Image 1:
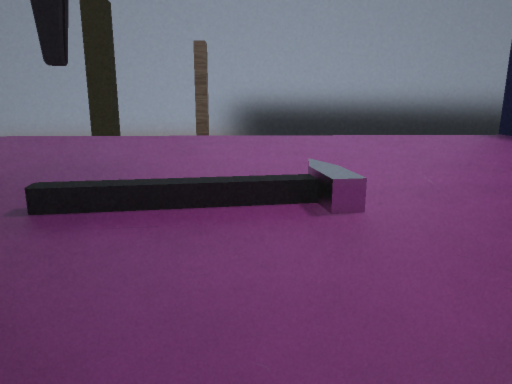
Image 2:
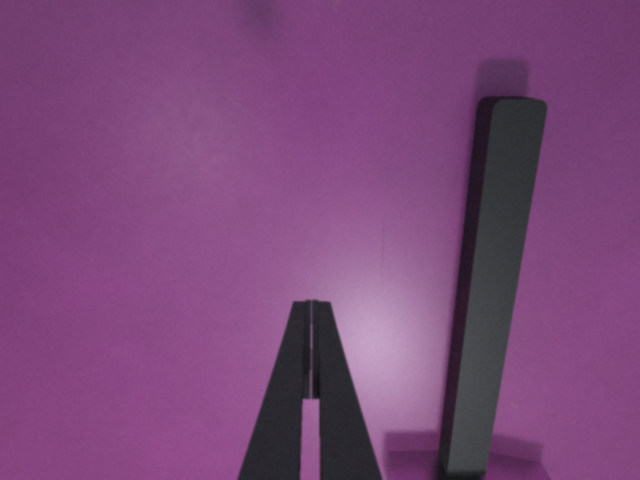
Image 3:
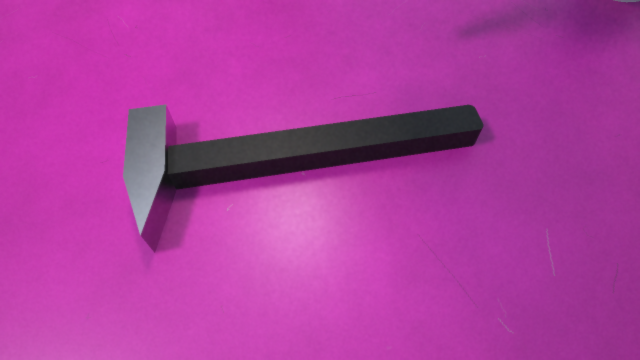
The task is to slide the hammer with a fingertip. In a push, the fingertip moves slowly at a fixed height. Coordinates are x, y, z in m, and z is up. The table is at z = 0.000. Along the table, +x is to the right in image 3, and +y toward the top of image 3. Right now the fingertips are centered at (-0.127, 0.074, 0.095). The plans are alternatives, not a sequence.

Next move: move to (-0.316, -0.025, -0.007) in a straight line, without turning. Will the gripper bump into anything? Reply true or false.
true

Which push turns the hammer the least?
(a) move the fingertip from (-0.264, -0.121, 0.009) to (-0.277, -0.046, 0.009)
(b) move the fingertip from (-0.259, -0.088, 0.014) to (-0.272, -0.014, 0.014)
(b)

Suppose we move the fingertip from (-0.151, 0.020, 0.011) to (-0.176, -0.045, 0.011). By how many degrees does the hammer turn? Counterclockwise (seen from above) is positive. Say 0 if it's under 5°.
-22
